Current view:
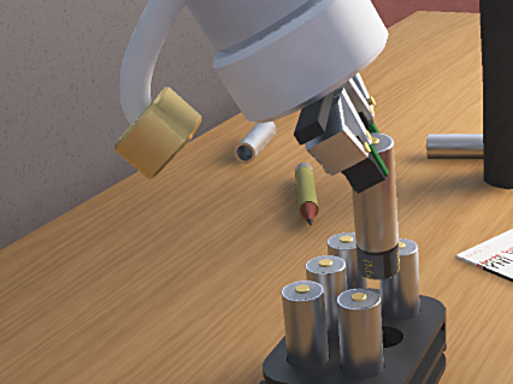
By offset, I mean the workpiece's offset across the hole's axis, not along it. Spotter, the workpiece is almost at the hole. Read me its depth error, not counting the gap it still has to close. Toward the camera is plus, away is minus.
+4.1 mm
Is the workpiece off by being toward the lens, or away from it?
Toward the lens, 4.1 mm.
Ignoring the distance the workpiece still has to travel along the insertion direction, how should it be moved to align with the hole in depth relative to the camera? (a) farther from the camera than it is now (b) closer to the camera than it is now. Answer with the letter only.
a
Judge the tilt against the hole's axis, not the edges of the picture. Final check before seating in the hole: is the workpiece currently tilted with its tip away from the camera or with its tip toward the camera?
It is tilted with its tip 7° away from the camera.
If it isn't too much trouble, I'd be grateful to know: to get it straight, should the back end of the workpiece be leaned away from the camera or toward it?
Away
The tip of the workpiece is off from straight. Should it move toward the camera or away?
toward
